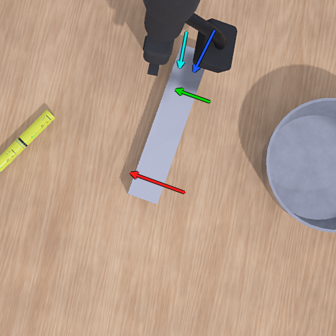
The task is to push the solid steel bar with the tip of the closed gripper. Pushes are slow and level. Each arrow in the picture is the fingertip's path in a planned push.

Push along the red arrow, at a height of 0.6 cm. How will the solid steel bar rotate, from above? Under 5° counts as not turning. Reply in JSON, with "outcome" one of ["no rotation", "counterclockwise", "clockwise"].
{"outcome": "clockwise"}
